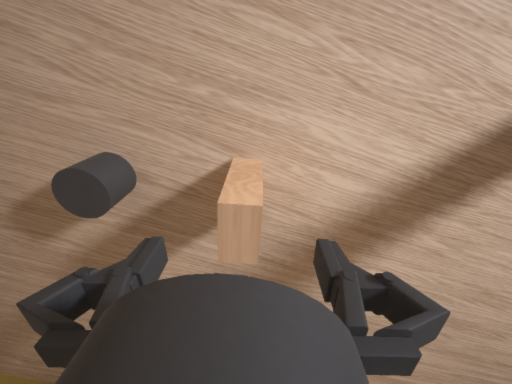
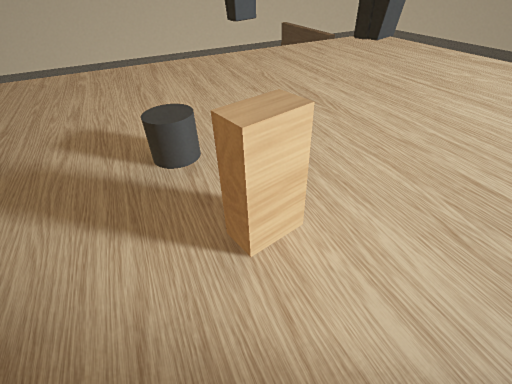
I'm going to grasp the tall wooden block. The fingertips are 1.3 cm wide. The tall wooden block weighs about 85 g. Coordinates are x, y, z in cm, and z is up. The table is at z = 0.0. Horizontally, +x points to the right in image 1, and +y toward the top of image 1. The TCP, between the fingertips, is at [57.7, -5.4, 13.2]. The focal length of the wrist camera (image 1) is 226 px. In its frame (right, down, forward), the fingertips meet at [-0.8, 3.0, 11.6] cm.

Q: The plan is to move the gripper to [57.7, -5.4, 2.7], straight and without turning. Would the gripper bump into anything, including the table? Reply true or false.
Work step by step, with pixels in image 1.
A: Path of the gripper's tip: [240, 249] to [249, 174]
Height above the table: 13.2 cm to 2.7 cm
After 8.4 cm, the body of the gripper hits the tall wooden block at [263, 205].
Answer: true

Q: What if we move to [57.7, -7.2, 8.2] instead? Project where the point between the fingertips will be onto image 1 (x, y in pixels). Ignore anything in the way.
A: [246, 222]

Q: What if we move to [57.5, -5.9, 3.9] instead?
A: [246, 184]

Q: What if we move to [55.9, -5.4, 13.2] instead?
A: [203, 249]

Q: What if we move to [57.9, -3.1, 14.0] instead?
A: [241, 220]
